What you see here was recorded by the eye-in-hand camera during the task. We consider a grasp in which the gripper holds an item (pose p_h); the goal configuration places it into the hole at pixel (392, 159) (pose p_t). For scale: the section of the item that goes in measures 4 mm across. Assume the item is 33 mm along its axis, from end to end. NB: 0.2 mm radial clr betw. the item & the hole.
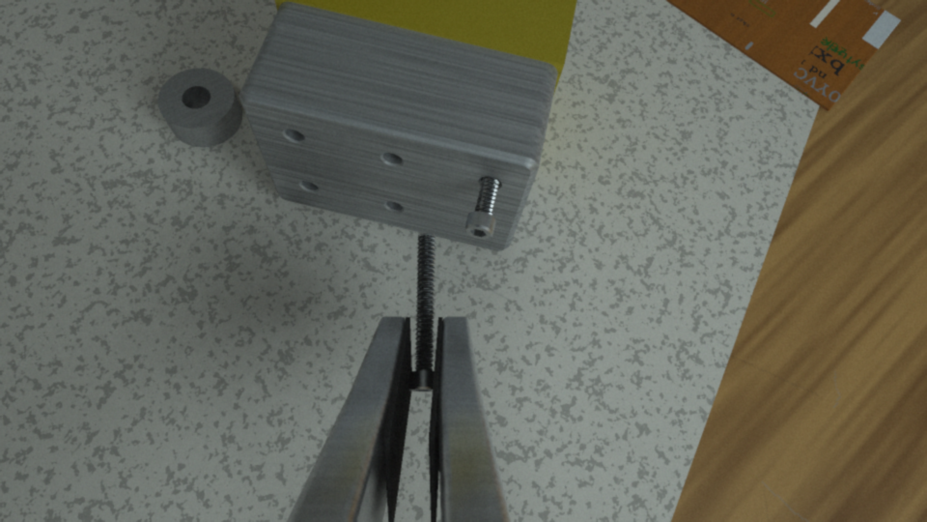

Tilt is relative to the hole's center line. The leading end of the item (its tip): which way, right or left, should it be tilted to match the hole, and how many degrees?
Right, 13.5°
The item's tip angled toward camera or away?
toward
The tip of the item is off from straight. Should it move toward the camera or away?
away
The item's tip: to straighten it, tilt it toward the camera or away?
Away, by 3.3°.
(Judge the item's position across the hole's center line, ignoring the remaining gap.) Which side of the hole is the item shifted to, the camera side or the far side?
The far side, 4 mm.
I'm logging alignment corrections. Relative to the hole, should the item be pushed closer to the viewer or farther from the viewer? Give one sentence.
It should be pushed closer to the viewer.
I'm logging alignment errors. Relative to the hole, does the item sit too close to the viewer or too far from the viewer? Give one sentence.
It sits too far from the viewer.
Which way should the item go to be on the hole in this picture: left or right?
left
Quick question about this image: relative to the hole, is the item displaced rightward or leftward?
It's displaced rightward.
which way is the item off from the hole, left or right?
right
